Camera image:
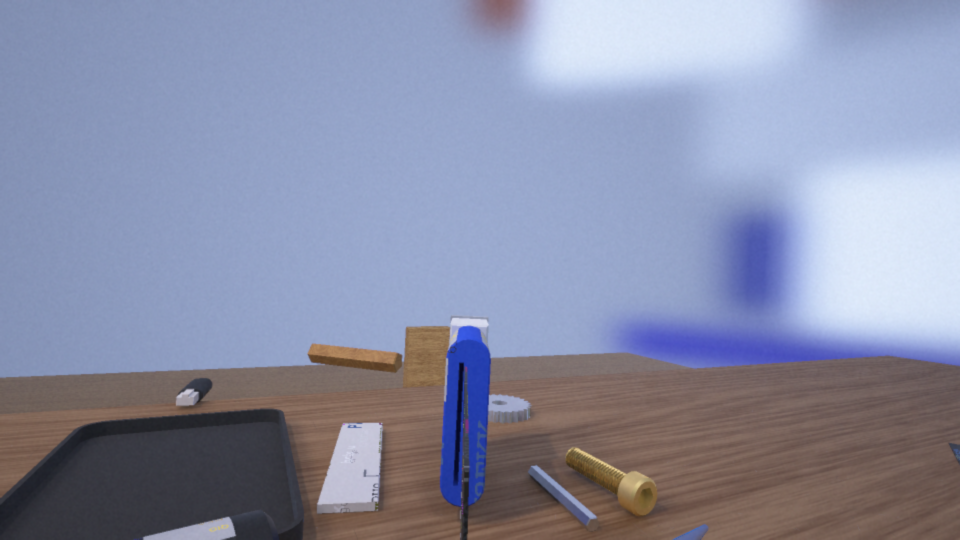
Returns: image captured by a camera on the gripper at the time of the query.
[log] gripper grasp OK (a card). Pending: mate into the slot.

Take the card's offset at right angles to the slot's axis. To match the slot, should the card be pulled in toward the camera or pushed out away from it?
Pushed out
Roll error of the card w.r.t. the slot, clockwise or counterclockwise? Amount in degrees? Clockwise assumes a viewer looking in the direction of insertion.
Counterclockwise, 1.3°
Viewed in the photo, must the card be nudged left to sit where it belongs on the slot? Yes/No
Yes
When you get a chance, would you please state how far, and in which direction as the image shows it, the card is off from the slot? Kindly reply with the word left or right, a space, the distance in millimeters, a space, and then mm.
right 2.5 mm
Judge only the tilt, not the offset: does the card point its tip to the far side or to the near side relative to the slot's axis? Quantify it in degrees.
0.0°
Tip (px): (463, 443)
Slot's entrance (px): (458, 424)
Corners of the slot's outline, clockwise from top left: (459, 362), (464, 362), (458, 486), (452, 485)
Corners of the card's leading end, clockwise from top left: (464, 370), (467, 370), (463, 516), (460, 516)
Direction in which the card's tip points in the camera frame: [-0.03, 0.01, 1.00]
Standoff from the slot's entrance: 44.3 mm
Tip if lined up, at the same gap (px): (455, 465)
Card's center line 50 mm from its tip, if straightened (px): (461, 518)
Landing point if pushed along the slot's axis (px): (464, 407)
